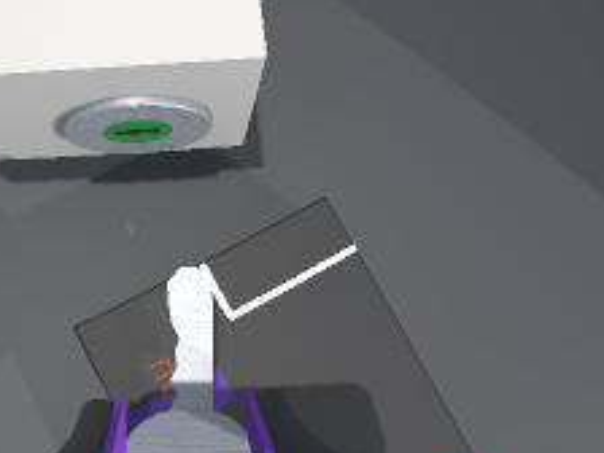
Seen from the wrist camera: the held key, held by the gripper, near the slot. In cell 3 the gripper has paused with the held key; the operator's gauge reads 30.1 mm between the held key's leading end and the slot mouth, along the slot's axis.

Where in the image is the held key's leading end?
(188, 267)

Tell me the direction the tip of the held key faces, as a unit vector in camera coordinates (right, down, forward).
[0.00, -0.95, 0.30]

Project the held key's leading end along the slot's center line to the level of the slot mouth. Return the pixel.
(177, 116)

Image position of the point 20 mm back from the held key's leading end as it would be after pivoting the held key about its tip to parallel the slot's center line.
(195, 373)

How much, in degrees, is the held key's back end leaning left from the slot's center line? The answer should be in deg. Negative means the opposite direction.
4

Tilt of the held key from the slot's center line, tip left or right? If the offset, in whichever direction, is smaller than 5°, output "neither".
neither

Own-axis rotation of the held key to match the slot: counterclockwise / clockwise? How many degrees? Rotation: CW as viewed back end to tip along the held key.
Can't tell exactly from this view: probably between 8° clockwise and 20° counterclockwise. I'd look again from closer, or from another side.

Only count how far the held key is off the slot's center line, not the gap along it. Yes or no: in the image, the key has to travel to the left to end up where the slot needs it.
Yes

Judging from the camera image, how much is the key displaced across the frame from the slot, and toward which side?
8.2 mm toward the right

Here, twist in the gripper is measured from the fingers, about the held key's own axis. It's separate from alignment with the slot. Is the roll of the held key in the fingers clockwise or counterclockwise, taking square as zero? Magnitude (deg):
Can't tell exactly from this view: somewhere between 26° clockwise and 1° counterclockwise. I'd look again from closer, or from another side.

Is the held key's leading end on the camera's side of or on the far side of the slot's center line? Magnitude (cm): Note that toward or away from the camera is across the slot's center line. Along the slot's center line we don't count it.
0.80 cm to the camera's side

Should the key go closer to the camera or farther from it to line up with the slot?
Farther
